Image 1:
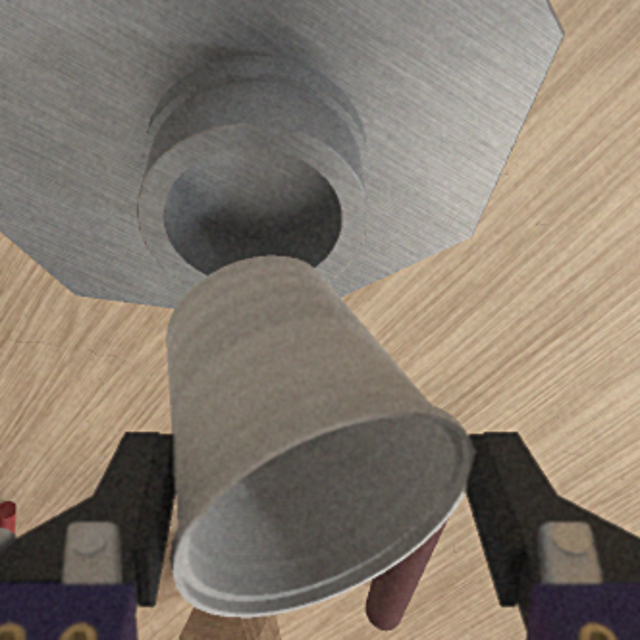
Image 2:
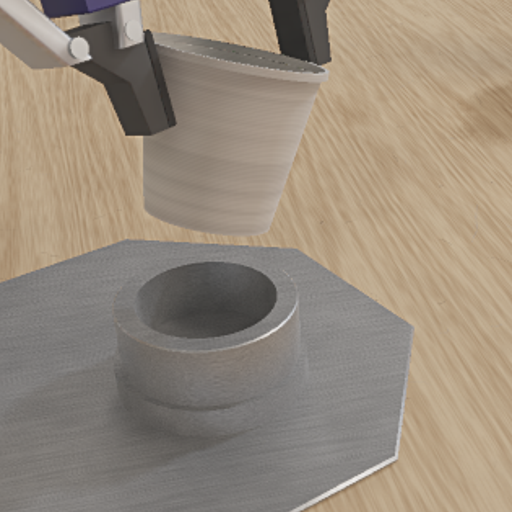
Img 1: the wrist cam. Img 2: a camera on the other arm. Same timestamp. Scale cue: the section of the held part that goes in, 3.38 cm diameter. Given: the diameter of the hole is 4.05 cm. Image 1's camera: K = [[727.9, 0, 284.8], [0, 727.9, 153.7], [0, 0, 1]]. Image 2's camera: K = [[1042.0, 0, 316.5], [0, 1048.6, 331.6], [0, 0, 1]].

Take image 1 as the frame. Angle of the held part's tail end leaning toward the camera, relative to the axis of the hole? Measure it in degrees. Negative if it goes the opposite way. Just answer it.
2
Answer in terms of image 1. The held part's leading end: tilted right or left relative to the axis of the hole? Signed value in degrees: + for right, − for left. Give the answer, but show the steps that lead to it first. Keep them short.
Leading end at (250, 322)
30 mm back along its center line: (303, 450)
If it were straight, that would be at (243, 460)
The difference has a component of 59.2 px right
At about 6.04 px/mm, that's 59.2 / 6.04 = 9.8 mm
Its tail end leans asin(9.8 / 30) = 19° that way, so its leading end points left
Answer: -19
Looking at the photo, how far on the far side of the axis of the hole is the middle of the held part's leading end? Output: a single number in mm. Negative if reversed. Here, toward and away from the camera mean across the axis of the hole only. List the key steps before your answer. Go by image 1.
Image 1: leading end at (250, 322), hole at (253, 221)
Image 2: leading end at (207, 216), hole at (205, 297)
Let g be the gap along the axis, d the offset away from image 1's camera, and s the offset to the right in image 1
s ≈ 0.5 mm
In image 1 it looks 19.8 mm out along the axis: 0.65 g + 0.76 d = 19.8
In image 2 it looks 21.4 mm out along the axis: 0.85 g - 0.43 d + 0.31 s = 21.4
Solving: g = 26.6 mm, d = 3.3 mm
Answer: 3.3
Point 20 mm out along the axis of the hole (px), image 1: (249, 285)
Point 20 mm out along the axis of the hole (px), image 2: (199, 235)
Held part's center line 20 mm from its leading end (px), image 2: (219, 142)
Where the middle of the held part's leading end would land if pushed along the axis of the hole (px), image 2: (214, 301)
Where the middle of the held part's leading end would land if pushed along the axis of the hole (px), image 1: (254, 233)
